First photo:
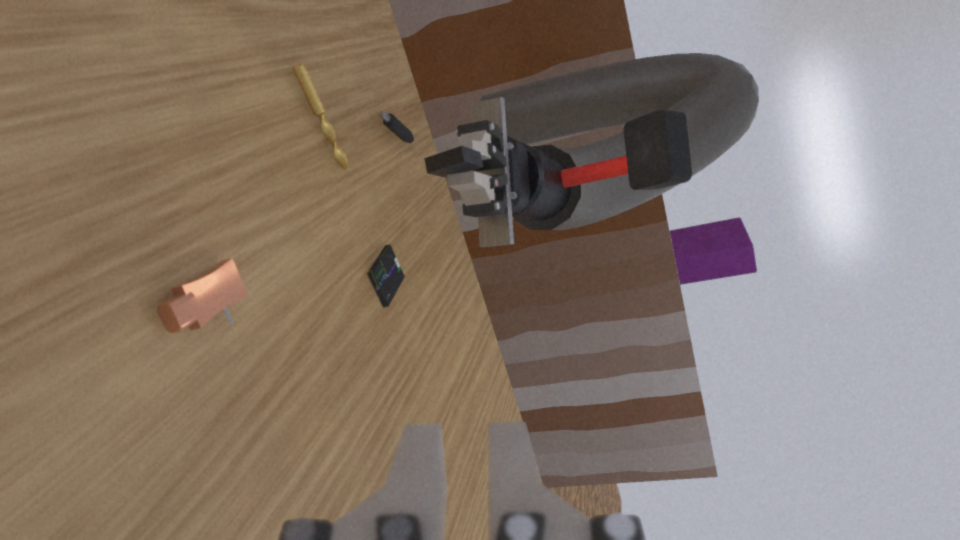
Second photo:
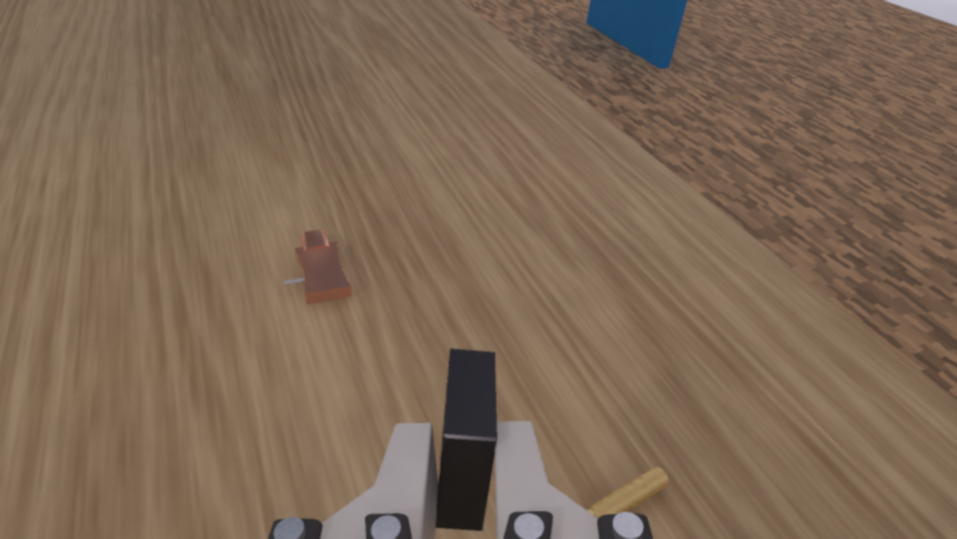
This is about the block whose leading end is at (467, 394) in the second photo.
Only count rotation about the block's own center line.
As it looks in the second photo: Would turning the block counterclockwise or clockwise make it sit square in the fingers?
counterclockwise
